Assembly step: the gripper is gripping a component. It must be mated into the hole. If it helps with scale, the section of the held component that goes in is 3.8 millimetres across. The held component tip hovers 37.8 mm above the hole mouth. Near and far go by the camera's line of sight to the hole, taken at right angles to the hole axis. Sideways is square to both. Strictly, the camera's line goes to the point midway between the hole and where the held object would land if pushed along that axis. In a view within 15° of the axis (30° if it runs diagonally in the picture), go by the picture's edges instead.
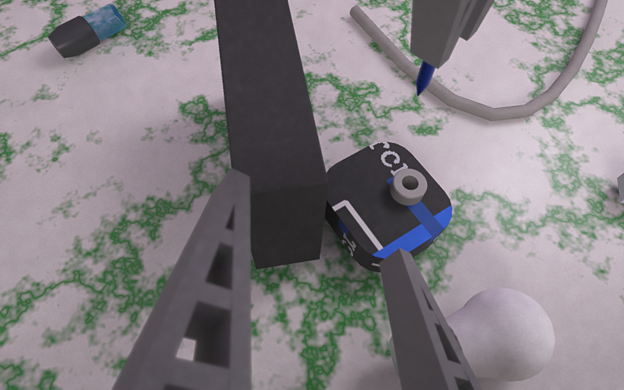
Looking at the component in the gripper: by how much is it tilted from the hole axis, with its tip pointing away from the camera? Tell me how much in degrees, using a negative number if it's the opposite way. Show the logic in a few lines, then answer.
If it were straight, the component would be seen about 43° from end-on
It's seen about 41° from end-on
Its back end leans 43 - 41 = 2° nearer to the camera, so its tip points further from the camera
So: 2
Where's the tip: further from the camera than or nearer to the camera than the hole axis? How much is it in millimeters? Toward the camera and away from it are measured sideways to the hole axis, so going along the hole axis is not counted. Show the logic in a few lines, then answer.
Tip at [417, 95], hole at [410, 182]
Gap along the axis ≈ 37.8 mm
Pushed straight in, it lands at [392, 166]
Its miss has a component of 8.8 px further from the camera
Scale that way ≈ 2.38 px/mm
Offset = 8.8 / 2.38 = 3.7 mm
So: 3.7 mm further
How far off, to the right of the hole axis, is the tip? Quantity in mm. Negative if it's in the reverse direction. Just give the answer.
-8.0
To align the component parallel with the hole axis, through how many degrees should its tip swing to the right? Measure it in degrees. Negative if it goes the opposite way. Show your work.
Tip at [417, 95]
10 mm back along its center line: [426, 70]
If it were straight, that would be at [427, 69]
The difference has a component of 0.1 px to the left
At about 3.92 px/mm, that's 0.1 / 3.92 = 0.0 mm
Its back end leans asin(0.0 / 10) = 0° that way
So: 0
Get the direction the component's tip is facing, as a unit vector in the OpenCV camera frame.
[-0.01, 0.44, 0.90]
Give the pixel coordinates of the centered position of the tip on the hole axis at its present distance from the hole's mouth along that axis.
[441, 114]
